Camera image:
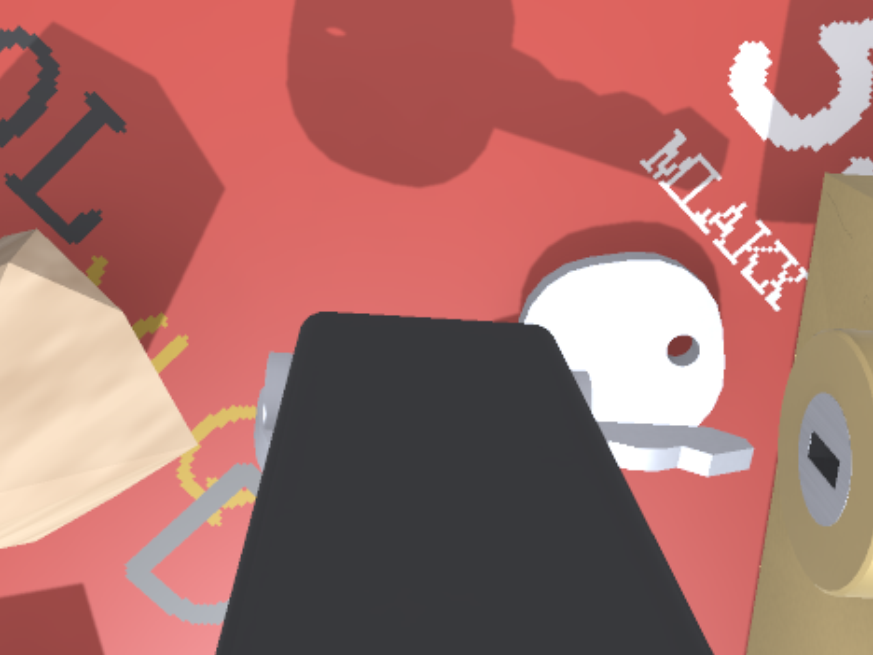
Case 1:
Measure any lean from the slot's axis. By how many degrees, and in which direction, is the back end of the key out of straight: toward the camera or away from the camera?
10.3°, toward the camera

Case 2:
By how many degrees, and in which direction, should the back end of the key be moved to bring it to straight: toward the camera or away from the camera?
10.3°, away from the camera

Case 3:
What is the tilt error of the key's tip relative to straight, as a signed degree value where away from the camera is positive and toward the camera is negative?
+10.3°

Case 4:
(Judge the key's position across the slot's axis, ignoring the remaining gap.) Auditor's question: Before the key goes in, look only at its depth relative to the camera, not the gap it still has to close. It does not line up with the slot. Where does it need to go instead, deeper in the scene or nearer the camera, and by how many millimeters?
Nearer the camera, 8 mm
